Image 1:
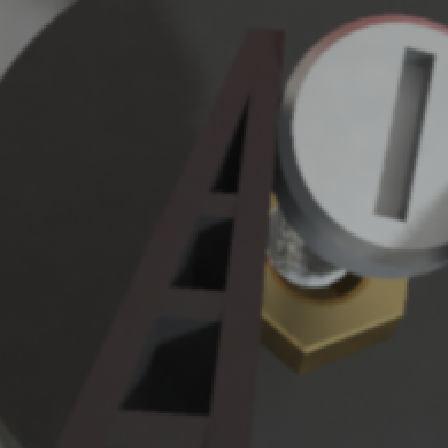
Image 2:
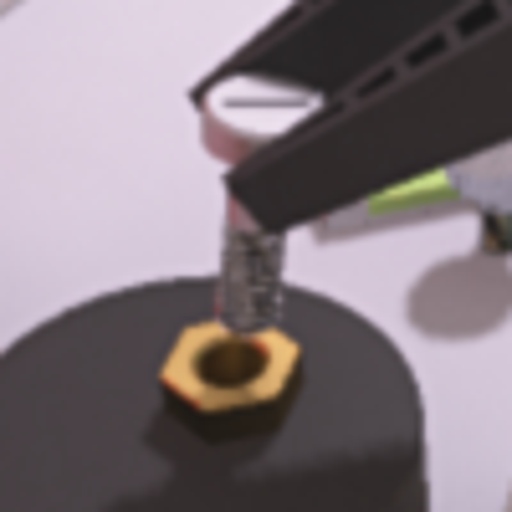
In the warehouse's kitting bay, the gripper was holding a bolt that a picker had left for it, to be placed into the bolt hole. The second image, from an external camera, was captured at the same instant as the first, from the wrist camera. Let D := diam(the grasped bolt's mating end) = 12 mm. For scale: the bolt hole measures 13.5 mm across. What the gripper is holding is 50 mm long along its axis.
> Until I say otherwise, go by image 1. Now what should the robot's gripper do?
Swing the bolt's top 7 deg left and 9 deg away from the camera, pivoting on its lower end. Move the bolt 2 mm right and 4 mm away from the camera. Then push it straight in.

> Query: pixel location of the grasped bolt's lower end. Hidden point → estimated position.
[310, 237]

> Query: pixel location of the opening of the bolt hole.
[322, 247]

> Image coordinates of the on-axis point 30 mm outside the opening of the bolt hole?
[352, 149]

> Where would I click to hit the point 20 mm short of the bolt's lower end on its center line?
[341, 202]

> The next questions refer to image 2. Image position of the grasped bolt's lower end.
[247, 320]

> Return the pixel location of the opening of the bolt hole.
[230, 360]

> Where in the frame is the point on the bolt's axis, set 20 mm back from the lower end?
[254, 235]

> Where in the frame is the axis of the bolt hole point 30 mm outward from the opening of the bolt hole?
[216, 247]

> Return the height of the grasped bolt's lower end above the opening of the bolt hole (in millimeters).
12

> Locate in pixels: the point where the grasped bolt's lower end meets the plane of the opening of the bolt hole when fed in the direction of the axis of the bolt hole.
[252, 364]

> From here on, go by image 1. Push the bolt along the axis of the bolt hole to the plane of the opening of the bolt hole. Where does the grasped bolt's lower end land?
[301, 272]

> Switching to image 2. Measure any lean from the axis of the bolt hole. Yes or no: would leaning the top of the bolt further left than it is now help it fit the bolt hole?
yes
